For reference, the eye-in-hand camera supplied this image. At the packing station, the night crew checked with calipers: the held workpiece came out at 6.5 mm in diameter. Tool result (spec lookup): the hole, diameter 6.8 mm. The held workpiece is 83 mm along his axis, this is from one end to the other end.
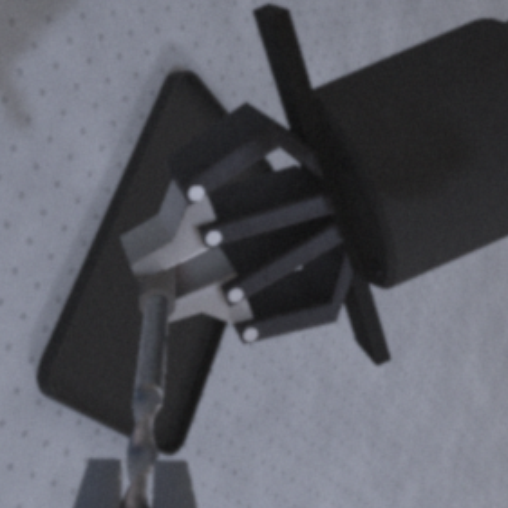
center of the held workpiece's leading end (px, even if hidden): [157, 304]
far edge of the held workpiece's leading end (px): [157, 313]
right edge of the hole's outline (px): [169, 305]
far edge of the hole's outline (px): [157, 315]
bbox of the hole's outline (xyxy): [145, 294, 169, 315]
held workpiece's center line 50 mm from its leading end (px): [144, 438]
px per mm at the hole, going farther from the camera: 3.0
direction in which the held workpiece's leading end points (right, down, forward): [0.04, -0.42, 0.91]
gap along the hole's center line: 13.9 mm
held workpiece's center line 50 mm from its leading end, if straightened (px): [154, 439]
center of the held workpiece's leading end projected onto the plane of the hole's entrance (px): [158, 277]

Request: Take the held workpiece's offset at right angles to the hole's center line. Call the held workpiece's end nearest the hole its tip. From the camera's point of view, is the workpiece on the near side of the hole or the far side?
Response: The near side.

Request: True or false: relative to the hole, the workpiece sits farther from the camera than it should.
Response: False

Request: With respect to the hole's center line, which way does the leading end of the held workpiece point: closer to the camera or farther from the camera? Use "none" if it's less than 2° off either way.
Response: none

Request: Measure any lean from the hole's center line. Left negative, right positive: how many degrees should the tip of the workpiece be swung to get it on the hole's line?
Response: -2.3°
